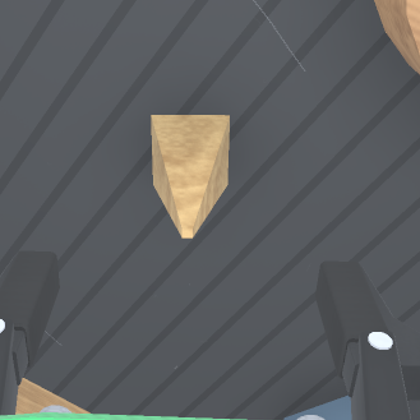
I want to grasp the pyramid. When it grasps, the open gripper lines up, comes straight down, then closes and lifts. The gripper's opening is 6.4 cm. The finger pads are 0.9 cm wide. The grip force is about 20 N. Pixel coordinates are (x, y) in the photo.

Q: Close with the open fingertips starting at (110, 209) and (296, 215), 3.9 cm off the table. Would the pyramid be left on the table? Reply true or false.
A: false
